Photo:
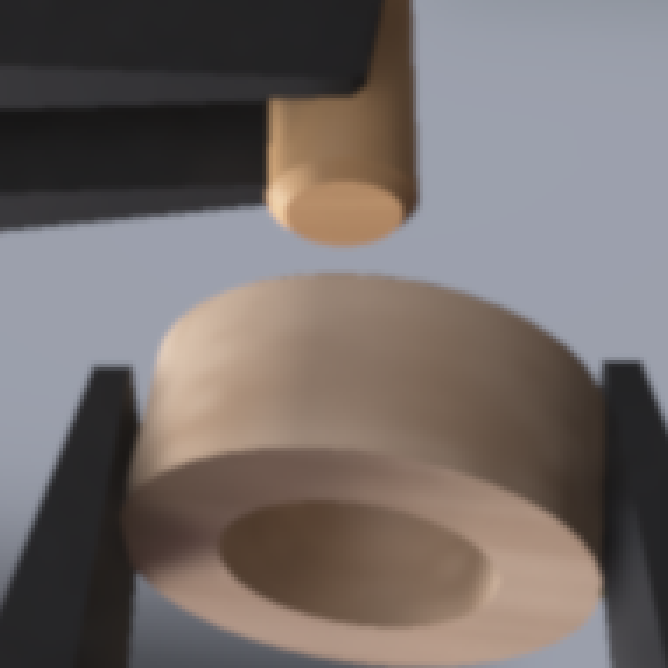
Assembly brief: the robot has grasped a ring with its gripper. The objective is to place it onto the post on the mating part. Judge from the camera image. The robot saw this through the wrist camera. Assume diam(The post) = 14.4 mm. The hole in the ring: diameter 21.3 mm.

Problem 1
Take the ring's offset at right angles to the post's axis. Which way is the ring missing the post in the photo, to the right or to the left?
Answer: It's missing it to the right.

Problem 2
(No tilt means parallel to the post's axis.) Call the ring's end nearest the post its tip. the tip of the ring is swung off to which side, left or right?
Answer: right

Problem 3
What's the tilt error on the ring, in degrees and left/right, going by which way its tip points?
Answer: 8° right

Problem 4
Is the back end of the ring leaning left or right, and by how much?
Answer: Left, 8°

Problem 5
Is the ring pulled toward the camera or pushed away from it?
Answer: pulled

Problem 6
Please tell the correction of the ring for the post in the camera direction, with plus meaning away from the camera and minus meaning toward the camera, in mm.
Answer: +8.6 mm

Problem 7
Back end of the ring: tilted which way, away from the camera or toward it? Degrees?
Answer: Toward the camera, 3°

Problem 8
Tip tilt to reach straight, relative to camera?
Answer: 3° toward the camera.
